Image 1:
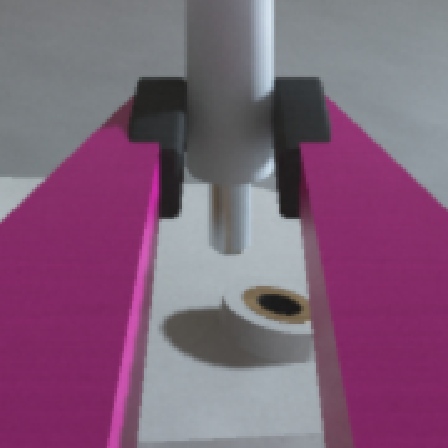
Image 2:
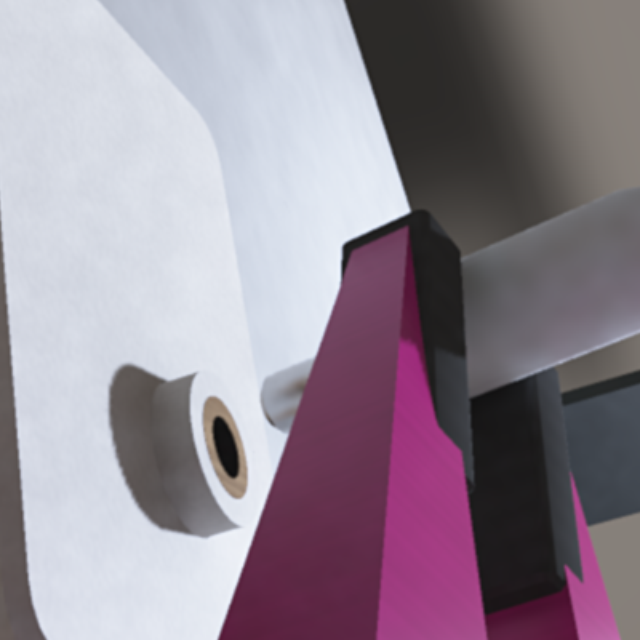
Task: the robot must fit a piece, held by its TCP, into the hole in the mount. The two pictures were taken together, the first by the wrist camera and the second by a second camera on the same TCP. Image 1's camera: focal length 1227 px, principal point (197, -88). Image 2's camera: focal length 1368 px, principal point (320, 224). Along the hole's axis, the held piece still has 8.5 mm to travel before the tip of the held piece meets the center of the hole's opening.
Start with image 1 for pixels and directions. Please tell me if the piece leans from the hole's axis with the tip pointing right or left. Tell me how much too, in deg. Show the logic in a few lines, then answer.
Tip at (230, 248)
30 mm back along its center line: (229, 21)
If it were straight, that would be at (275, 21)
The difference has a component of 44.4 px left
At about 8.14 px/mm, that's 44.4 / 8.14 = 5.5 mm
Its tail end leans asin(5.5 / 30) = 11° that way, so its tip points right
=> right, 11 degrees
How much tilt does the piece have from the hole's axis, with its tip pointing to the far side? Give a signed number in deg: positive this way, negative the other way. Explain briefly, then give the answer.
If it were straight, the piece would be seen about 68° from end-on
It's seen about 63° from end-on
Its tail end leans 68 - 63 = 5° to the near side, so its tip points to the far side
=> +5
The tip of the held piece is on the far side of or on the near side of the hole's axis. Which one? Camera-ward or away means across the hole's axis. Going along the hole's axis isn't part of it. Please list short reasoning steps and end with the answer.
Image 1: tip at (230, 248), hole at (279, 304)
Image 2: tip at (272, 407), hole at (225, 447)
Let g be the gap along the axis, d the offset away from image 1's camera, and s the offset to the right in image 1
s ≈ -7.7 mm
In image 1 it looks 5.2 mm out along the axis: 0.91 g + 0.41 d + 0.01 s = 5.2
In image 2 it looks -2.1 mm across the axis (down is positive): -0.64 d + 0.77 s = -2.1
Solving: g = 8.5 mm, d = -6.0 mm
=> near side
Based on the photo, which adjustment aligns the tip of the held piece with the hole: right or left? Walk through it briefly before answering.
Tip at (230, 248), hole at (279, 304)
Gap along the axis ≈ 8.5 mm
Pushed straight in, it lands at (217, 310)
Its miss has a component of 59.6 px left
Scale that way ≈ 7.72 px/mm
Offset = 59.6 / 7.72 = 7.7 mm
=> right
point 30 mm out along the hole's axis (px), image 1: (324, 88)
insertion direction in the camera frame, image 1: [-0.19, 0.97, 0.13]
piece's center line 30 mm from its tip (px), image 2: (587, 278)
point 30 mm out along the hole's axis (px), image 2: (529, 355)
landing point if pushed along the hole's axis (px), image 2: (184, 435)
